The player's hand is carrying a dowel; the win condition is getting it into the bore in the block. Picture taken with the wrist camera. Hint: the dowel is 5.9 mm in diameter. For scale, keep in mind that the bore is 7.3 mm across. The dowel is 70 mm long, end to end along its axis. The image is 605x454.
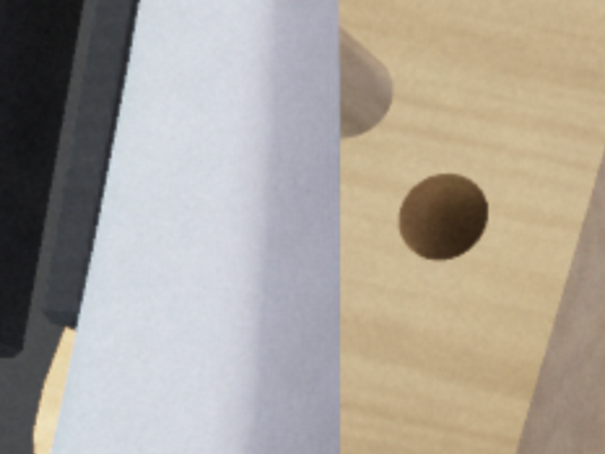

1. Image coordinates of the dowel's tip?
[348, 94]
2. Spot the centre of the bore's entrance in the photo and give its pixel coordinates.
[443, 216]
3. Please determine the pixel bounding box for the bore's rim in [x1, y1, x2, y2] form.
[398, 173, 488, 260]
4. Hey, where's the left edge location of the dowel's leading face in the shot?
[303, 94]
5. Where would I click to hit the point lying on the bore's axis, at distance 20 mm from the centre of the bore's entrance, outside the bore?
[376, 158]
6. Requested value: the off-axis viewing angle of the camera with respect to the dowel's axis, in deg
25
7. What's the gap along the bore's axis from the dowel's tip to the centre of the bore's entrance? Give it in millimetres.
35.5 mm
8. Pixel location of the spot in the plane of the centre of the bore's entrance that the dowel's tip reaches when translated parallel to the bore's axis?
[472, 210]
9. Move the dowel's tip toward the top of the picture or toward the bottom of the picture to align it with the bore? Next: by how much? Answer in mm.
0.5 mm down
